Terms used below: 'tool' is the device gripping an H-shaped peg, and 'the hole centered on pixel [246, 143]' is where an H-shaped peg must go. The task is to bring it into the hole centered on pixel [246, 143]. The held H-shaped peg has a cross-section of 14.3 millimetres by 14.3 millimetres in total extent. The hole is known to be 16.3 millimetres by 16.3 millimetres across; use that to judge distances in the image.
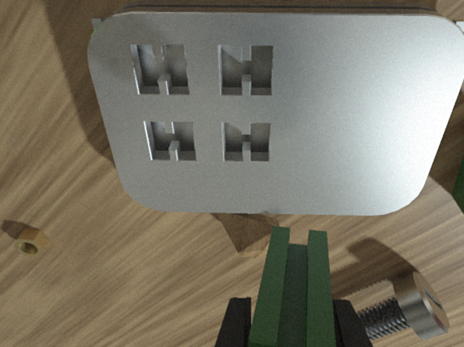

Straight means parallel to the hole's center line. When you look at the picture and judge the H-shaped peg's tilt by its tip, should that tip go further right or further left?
The tip should go further left.
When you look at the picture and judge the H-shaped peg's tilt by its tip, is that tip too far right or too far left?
The tip is too far right.
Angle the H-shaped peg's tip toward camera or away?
toward
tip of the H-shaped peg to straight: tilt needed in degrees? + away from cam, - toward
-19°
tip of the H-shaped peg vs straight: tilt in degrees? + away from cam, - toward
+19°
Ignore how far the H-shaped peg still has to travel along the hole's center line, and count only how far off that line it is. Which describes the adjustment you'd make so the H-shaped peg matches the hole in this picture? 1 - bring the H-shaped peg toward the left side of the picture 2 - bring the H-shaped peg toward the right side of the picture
1
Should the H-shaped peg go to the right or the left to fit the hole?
It should go to the left.
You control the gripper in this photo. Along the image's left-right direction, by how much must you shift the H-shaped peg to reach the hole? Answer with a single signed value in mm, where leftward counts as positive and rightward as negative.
+15 mm
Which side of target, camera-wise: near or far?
Far.
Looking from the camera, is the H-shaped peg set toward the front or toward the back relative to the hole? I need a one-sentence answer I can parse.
It is set toward the back.
